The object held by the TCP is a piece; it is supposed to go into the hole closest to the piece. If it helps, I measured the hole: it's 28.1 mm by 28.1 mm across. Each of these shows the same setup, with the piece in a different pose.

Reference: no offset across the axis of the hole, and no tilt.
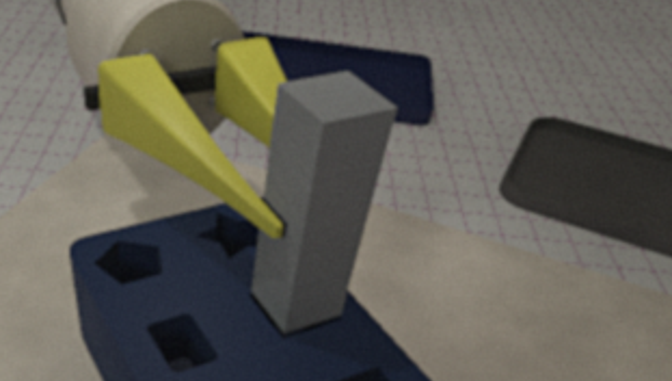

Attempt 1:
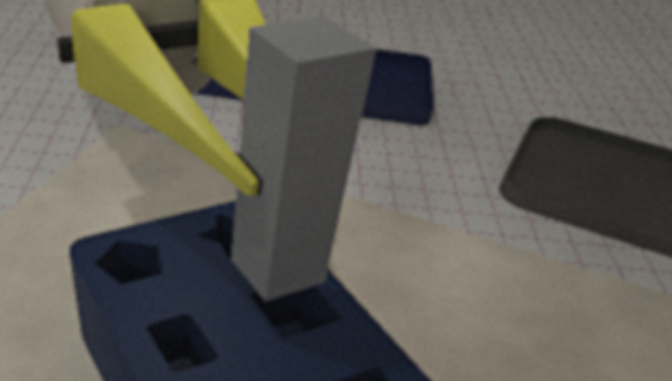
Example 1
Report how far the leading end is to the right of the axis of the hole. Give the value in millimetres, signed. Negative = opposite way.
-9.1
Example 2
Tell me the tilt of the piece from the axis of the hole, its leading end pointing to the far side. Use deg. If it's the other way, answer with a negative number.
0
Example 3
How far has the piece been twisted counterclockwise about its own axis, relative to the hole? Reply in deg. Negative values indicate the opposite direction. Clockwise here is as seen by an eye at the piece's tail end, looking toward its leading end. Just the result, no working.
1
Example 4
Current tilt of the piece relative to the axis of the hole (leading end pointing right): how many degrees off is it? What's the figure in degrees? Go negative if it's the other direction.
1
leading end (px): (277, 270)
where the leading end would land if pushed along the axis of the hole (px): (272, 304)

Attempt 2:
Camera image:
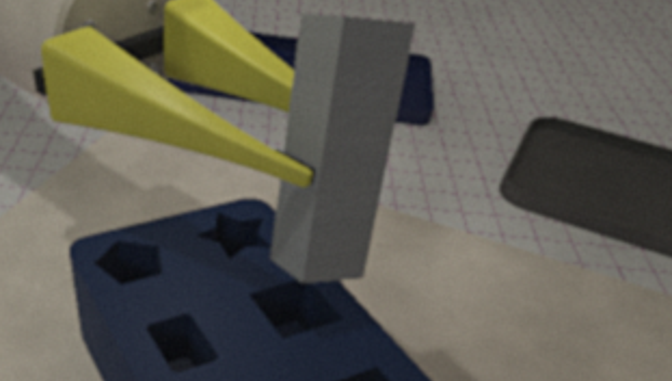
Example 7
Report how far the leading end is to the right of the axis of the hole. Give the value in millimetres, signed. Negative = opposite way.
4.9
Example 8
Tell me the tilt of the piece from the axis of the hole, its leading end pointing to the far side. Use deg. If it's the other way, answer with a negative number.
-19
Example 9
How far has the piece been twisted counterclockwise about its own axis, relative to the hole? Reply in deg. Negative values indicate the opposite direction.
-6
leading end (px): (315, 268)
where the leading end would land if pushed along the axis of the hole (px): (308, 303)

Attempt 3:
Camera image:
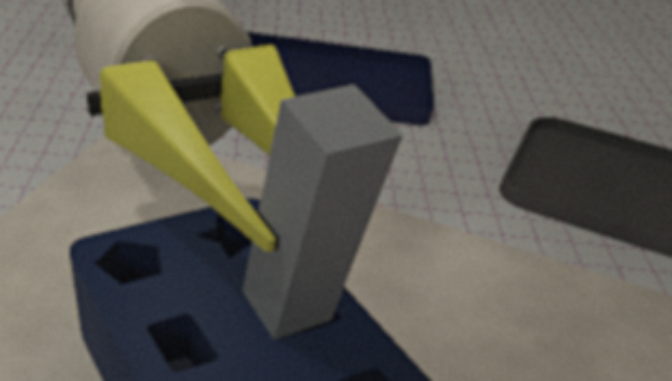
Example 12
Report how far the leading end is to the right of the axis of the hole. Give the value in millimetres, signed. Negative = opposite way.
-3.5
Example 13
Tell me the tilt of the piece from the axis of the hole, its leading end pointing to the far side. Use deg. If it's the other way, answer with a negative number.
6
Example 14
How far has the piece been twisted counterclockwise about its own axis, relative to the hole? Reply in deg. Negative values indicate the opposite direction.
0
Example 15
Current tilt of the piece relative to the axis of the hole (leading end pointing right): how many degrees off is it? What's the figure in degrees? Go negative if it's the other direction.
-4
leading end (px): (286, 305)
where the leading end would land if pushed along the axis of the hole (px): (285, 309)

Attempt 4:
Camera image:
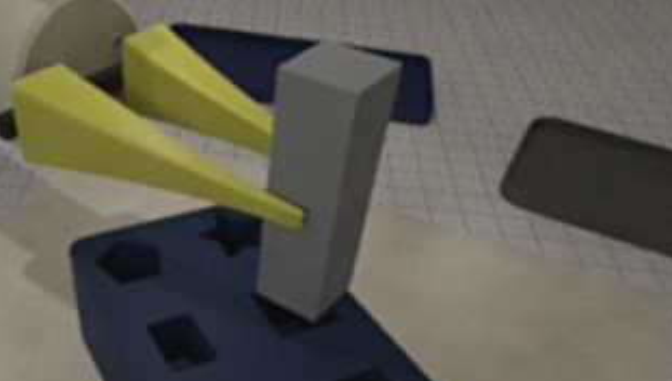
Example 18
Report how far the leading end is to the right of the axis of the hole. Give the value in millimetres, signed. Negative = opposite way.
2.0
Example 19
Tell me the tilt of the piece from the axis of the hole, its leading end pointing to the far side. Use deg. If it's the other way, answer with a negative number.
0
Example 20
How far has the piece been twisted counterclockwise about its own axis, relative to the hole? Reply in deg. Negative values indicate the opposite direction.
26
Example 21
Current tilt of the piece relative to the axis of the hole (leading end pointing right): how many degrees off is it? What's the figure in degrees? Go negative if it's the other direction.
2
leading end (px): (303, 289)
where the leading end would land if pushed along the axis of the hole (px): (299, 311)

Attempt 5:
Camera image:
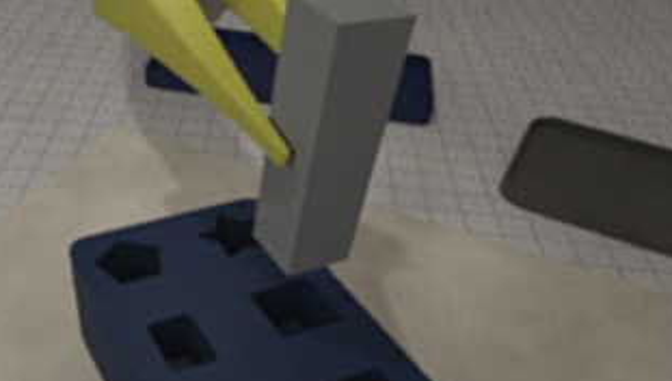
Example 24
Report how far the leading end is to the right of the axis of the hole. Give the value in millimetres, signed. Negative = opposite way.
-2.5
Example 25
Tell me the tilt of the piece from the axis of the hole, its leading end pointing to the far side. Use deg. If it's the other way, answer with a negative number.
-1
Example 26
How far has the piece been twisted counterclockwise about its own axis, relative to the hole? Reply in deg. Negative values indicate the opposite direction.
0
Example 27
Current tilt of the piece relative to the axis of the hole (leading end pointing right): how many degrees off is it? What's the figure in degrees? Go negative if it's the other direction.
-1
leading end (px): (299, 247)
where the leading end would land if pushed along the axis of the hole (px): (290, 298)

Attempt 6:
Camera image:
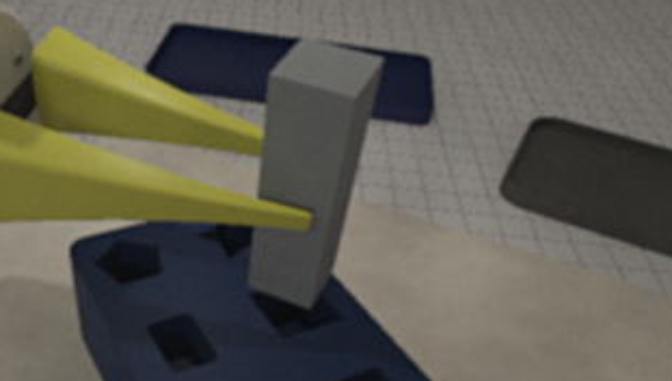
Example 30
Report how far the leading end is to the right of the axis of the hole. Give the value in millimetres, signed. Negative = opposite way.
-3.5
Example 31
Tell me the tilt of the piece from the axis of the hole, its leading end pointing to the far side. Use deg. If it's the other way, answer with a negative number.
4
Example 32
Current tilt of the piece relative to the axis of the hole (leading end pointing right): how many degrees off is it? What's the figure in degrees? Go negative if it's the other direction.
0
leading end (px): (291, 276)
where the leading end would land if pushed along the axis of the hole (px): (288, 296)

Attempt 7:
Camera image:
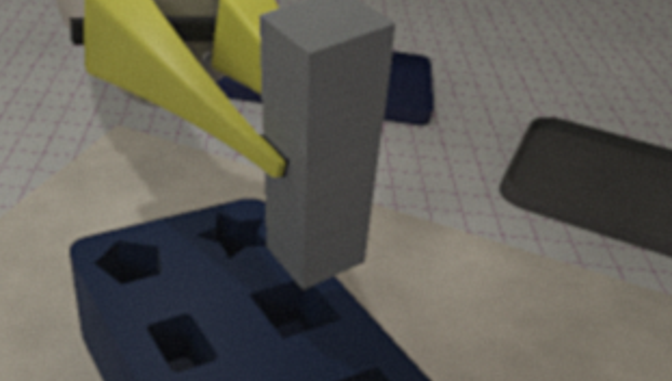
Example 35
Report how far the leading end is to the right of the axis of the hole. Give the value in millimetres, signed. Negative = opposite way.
3.5
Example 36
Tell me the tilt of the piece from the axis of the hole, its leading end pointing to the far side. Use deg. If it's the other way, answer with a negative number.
6
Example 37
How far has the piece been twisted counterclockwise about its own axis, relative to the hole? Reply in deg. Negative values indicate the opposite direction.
0
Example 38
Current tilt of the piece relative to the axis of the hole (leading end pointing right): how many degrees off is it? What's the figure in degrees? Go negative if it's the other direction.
7
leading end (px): (315, 254)
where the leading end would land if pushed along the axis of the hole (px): (303, 307)
